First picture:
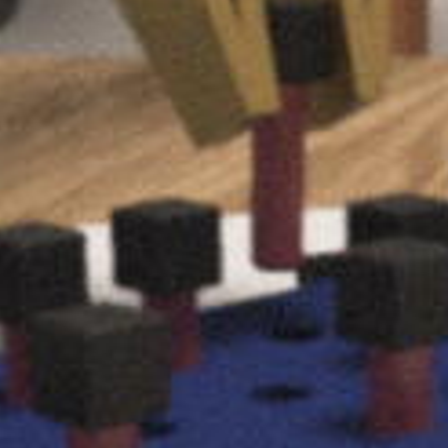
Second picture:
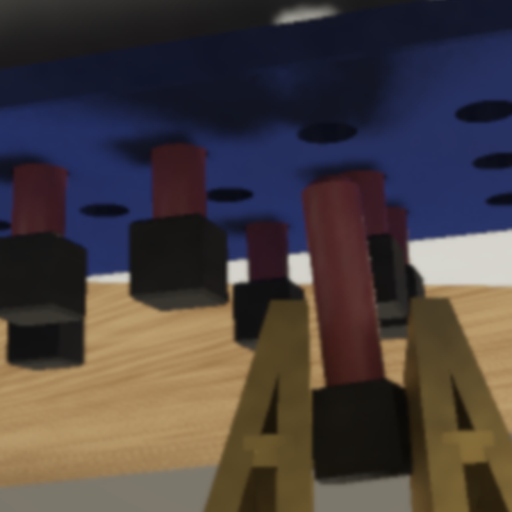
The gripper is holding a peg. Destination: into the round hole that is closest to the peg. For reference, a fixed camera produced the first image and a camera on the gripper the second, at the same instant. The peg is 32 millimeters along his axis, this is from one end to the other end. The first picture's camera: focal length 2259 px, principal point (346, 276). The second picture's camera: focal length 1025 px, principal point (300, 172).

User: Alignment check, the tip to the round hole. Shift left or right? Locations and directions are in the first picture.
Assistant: Right
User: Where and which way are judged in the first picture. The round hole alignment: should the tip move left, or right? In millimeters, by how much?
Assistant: Right, 1.9 mm
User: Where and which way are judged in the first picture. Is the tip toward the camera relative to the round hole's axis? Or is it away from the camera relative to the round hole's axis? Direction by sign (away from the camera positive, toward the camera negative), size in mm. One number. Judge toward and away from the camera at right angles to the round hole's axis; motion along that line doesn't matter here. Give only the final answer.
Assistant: +3.3
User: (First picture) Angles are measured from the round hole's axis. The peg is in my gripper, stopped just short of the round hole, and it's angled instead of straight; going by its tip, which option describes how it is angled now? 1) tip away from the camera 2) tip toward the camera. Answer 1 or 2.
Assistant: 2
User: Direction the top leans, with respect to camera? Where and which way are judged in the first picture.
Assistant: Away from the camera.
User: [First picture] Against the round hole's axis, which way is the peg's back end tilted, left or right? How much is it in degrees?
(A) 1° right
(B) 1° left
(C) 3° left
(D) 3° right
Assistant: D
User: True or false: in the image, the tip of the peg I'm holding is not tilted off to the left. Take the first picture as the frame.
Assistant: False
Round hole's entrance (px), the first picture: (294, 334)
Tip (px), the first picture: (275, 270)
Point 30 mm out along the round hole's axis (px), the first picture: (286, 78)
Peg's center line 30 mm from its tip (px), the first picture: (282, 13)
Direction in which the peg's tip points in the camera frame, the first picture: [-0.03, 0.98, 0.17]
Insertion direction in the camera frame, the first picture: [0.03, 0.98, 0.21]
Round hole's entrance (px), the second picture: (327, 133)
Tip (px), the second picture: (328, 181)
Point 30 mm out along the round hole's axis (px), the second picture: (342, 398)
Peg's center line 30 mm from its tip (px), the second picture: (366, 464)
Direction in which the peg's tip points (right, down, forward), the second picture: [-0.12, -0.94, 0.32]
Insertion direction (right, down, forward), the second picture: [-0.05, -0.95, 0.31]
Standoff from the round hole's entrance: 7.0 mm
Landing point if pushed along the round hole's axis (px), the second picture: (325, 121)
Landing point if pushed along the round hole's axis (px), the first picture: (277, 328)
